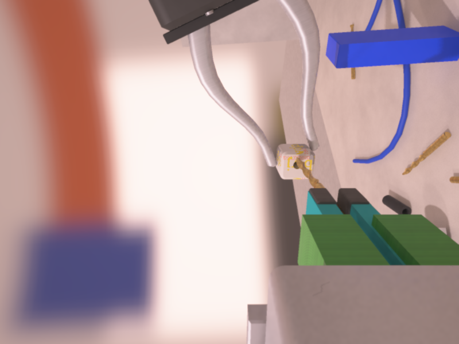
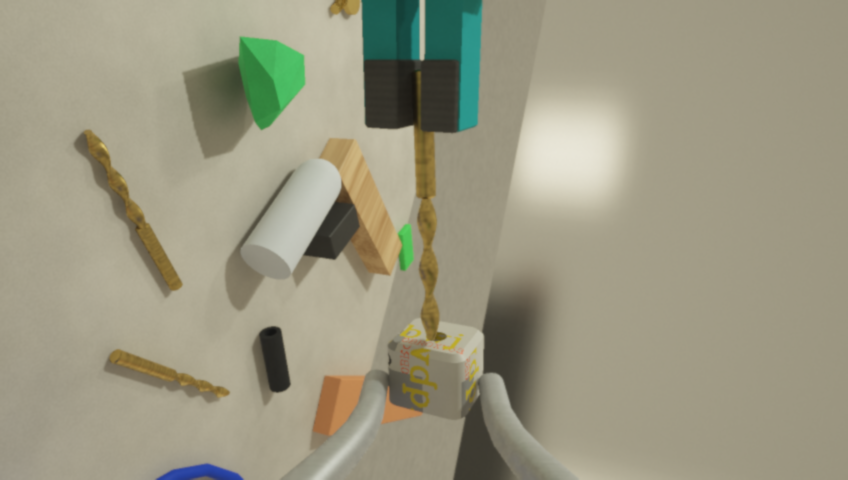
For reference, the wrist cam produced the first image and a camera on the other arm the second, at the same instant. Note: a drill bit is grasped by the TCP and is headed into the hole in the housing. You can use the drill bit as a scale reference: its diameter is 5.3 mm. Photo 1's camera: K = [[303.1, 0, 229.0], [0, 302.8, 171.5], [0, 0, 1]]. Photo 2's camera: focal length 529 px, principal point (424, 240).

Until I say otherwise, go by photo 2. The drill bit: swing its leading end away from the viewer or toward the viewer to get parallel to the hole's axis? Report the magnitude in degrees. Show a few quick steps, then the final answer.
Leading end at (430, 337)
50 mm back along its center line: (424, 154)
If it were straight, that would be at (429, 155)
The difference has a component of 1.5 px away from the viewer
At about 0.49 px/mm, that's 1.5 / 0.49 = 3.1 mm
Its back end leans asin(3.1 / 50) = 4° that way, so its leading end points toward the viewer
Final answer: away, 4°
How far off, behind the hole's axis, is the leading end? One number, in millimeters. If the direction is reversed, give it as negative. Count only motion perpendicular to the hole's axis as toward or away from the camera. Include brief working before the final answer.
Photo 2: leading end at (430, 337), hole at (436, 336)
Photo 1: leading end at (298, 160), hole at (297, 165)
Let g be the gap along the axis, d the offset away from photo 2's camera, and s the offset to the right in photo 2
s ≈ -1.6 mm
In photo 2 it looks -0.2 mm out along the axis: 0.9 g + 0.44 d = -0.2
In photo 1 it looks -2.4 mm out along the axis: 0.43 g + 0.88 d - 0.19 s = -2.4
Solving: g = 1.7 mm, d = -3.9 mm
Final answer: -3.9
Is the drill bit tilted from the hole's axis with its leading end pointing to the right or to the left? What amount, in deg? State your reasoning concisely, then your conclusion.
Leading end at (430, 337)
50 mm back along its center line: (424, 154)
If it were straight, that would be at (429, 155)
The difference has a component of 4.8 px to the left
At about 3.95 px/mm, that's 4.8 / 3.95 = 1.2 mm
Its back end leans asin(1.2 / 50) = 1° that way, so its leading end points to the right
Final answer: right, 1°
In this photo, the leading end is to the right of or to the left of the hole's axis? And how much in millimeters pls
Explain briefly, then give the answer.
Leading end at (430, 337), hole at (436, 336)
Gap along the axis ≈ 1.7 mm
Pushed straight in, it lands at (430, 342)
Its miss has a component of 5.6 px to the left
Scale that way ≈ 3.56 px/mm
Offset = 5.6 / 3.56 = 1.6 mm
Final answer: left, 1.6 mm
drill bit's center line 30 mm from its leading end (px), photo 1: (312, 179)
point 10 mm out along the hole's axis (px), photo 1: (301, 170)
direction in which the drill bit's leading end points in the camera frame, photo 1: [-0.08, -0.42, 0.90]
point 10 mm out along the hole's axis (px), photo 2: (436, 303)
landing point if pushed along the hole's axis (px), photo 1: (297, 159)
